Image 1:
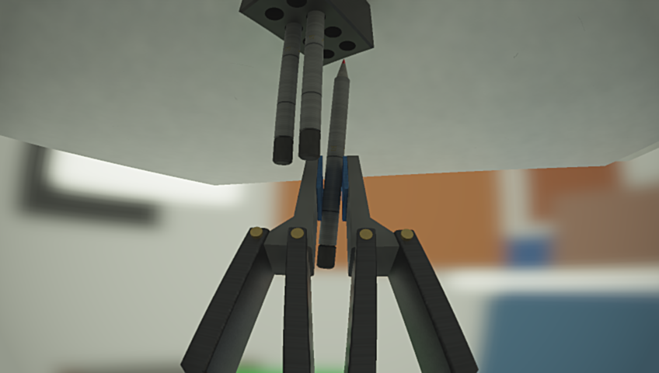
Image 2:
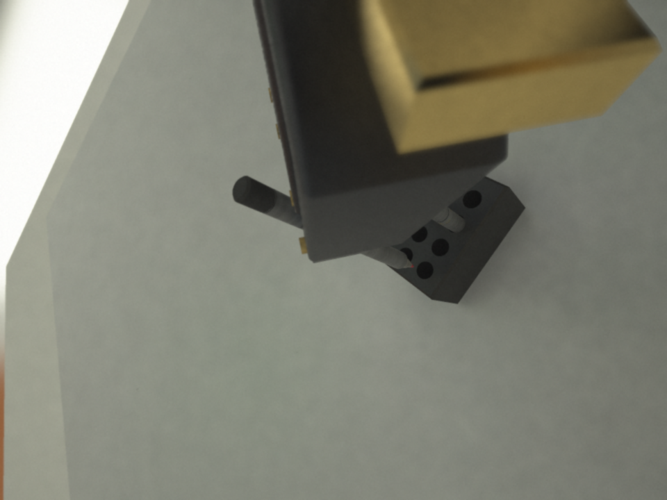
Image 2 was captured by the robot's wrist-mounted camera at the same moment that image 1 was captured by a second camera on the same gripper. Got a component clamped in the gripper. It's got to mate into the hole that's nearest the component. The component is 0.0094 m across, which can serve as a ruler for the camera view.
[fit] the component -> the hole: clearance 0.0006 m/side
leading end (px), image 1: [343, 59]
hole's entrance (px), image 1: [347, 46]
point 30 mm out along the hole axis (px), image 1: [348, 85]
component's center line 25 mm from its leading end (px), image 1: [340, 93]
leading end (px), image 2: [412, 266]
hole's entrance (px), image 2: [424, 270]
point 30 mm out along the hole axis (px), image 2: [400, 262]
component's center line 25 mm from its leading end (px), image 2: [390, 256]
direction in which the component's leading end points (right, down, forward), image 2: [0.62, 0.24, 0.74]
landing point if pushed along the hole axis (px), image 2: [419, 268]
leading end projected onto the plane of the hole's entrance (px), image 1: [343, 48]
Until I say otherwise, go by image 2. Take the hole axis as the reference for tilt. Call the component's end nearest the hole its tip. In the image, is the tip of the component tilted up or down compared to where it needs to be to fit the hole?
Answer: down
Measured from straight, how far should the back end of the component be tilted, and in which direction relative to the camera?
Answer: 2°, toward the camera
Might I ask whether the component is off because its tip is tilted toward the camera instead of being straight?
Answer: Yes
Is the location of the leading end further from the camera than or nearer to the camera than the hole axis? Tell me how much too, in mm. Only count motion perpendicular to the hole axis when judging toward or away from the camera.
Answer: 3.4 mm further
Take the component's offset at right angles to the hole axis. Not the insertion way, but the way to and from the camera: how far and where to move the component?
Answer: 3.4 mm closer to the camera
